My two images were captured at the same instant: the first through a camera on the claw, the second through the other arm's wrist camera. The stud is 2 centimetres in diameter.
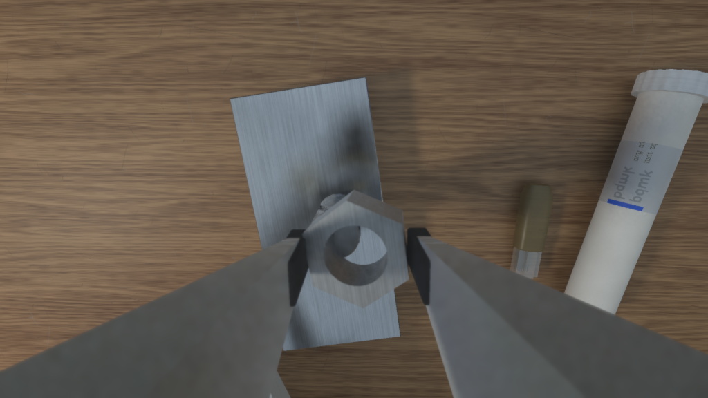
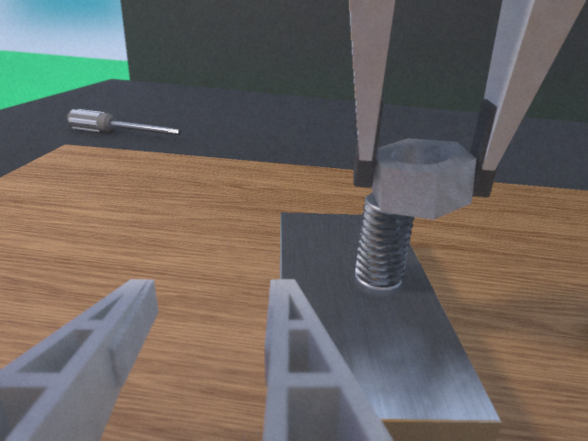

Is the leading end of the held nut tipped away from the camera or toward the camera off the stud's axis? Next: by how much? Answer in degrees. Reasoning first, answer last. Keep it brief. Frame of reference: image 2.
Leading end at [419, 197]
10 mm back along its center line: [420, 172]
If it were straight, that would be at [423, 172]
The difference has a component of 0.5 px toward the camera
At about 0.92 px/mm, that's 0.5 / 0.92 = 0.5 mm
Its back end leans asin(0.5 / 10) = 3° that way, so its leading end points away from the camera
=> 3° away
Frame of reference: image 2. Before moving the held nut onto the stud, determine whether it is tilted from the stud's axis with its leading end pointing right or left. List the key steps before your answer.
Leading end at [419, 197]
10 mm back along its center line: [420, 172]
If it were straight, that would be at [423, 172]
The difference has a component of 3.7 px left
At about 2.85 px/mm, that's 3.7 / 2.85 = 1.3 mm
Its back end leans asin(1.3 / 10) = 7° that way, so its leading end points right
=> right
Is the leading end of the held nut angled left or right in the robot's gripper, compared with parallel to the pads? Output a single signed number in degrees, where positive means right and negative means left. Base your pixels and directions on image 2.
8
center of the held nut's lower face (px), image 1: [361, 238]
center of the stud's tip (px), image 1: [334, 235]
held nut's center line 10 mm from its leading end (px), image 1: [358, 248]
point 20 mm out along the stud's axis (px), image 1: [330, 255]
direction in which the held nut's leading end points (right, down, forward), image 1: [0.15, -0.23, 0.96]
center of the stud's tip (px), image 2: [390, 200]
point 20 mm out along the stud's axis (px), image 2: [398, 149]
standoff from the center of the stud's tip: 2.4 mm
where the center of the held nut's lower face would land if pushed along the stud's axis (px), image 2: [418, 203]
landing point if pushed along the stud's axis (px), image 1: [361, 236]
